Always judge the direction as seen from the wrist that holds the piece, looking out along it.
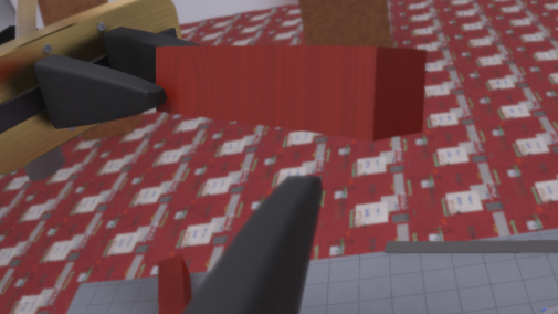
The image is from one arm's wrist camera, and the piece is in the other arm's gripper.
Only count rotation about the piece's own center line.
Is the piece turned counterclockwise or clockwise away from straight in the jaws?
counterclockwise
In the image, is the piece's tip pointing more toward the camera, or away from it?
toward
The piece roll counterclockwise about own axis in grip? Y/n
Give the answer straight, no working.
yes
